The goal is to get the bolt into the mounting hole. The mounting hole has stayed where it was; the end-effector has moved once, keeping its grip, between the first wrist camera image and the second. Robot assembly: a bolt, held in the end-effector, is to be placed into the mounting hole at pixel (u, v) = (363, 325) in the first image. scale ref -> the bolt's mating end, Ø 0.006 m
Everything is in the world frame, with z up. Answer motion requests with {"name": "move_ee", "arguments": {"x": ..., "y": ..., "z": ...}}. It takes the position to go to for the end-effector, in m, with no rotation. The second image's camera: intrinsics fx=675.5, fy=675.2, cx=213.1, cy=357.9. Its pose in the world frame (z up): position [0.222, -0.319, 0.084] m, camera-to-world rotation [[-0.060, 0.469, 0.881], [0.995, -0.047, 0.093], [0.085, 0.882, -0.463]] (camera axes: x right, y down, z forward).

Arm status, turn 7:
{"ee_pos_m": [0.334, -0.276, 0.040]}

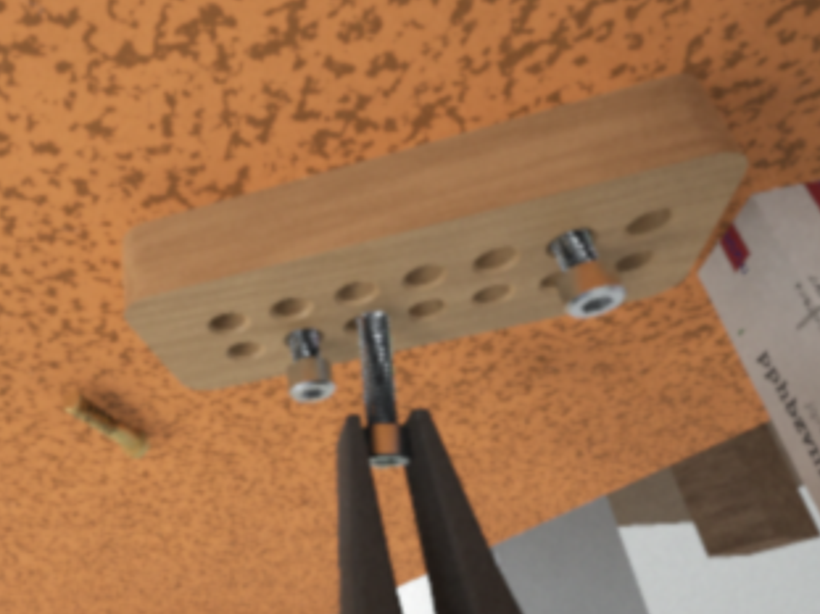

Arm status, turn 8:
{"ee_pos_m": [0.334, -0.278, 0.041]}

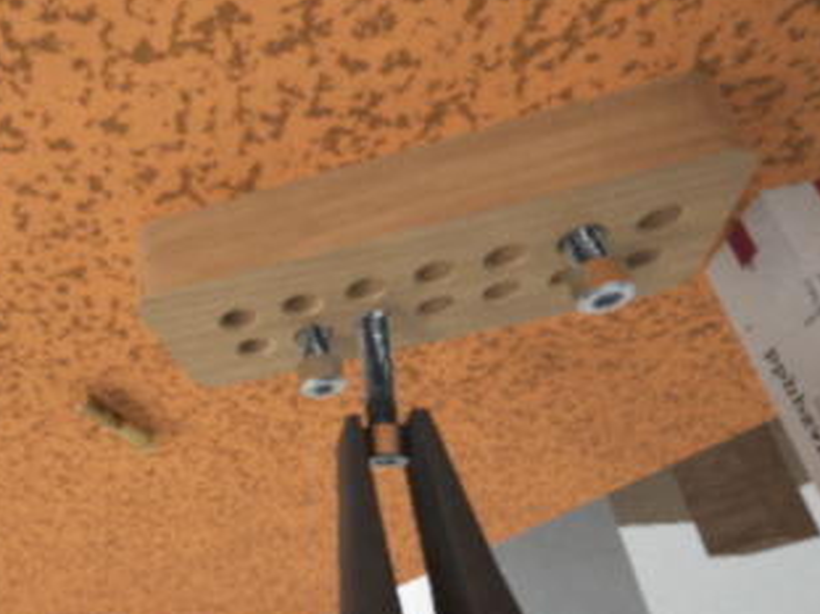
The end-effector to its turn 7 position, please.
{"name": "move_ee", "arguments": {"x": 0.334, "y": -0.276, "z": 0.040}}
